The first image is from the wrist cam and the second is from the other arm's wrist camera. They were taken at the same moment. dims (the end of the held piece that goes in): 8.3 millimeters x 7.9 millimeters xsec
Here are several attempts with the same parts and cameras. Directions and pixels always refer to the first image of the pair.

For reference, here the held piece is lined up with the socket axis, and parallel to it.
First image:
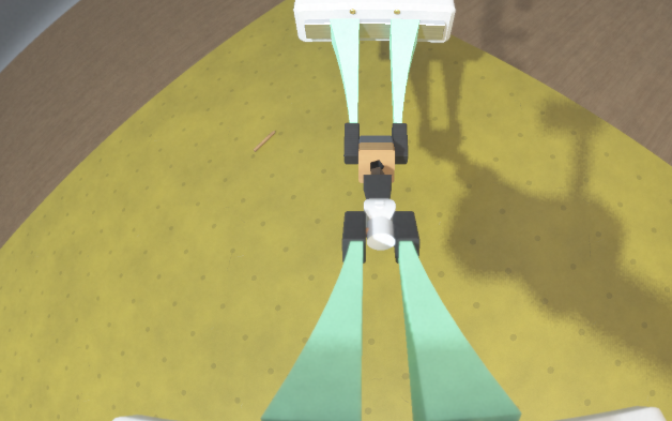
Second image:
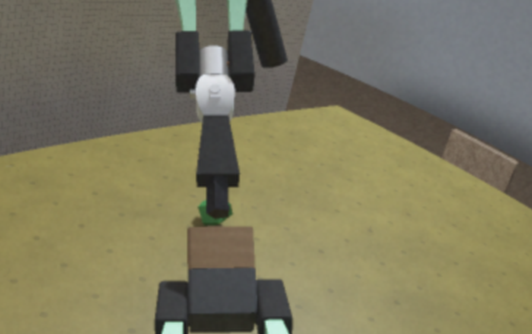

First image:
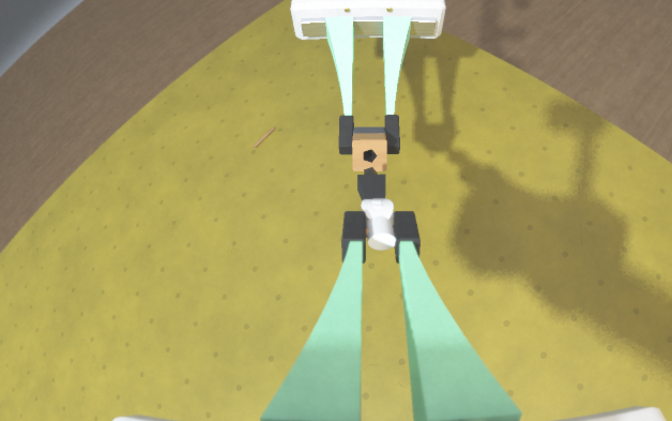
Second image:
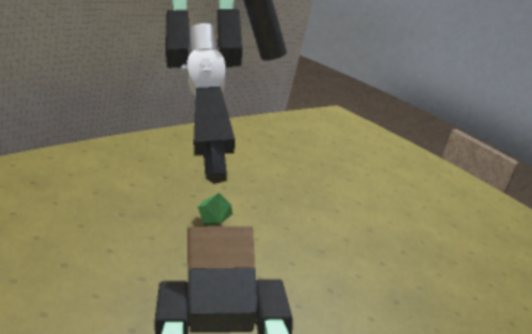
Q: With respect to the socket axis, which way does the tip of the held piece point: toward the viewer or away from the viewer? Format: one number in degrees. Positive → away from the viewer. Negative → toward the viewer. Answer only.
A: 0
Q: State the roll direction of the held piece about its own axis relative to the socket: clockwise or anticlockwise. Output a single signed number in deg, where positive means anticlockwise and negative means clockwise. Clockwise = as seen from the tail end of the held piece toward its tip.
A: -1
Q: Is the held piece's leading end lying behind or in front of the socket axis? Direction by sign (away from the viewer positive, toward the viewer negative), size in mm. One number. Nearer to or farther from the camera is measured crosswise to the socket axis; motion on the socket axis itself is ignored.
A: +1.4
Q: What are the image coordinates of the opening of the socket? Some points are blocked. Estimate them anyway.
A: [369, 155]
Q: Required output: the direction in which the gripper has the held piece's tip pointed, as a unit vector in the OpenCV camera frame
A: [-0.07, -0.45, 0.89]
